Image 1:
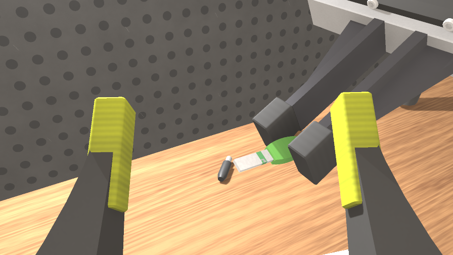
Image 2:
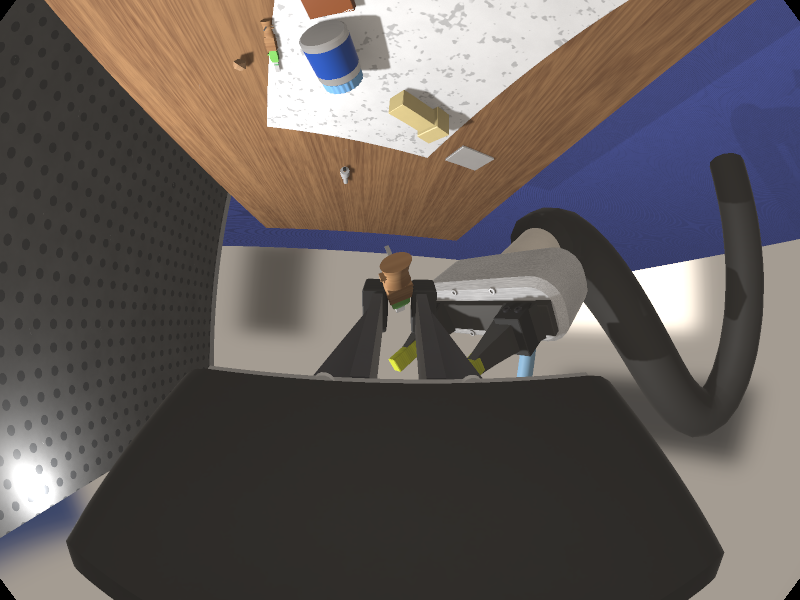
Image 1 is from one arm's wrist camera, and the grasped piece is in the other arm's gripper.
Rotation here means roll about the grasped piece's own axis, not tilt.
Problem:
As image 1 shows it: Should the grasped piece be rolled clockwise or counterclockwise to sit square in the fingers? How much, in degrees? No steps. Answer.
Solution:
Counterclockwise, 23°
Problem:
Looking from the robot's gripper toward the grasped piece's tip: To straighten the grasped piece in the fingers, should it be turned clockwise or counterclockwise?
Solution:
Clockwise
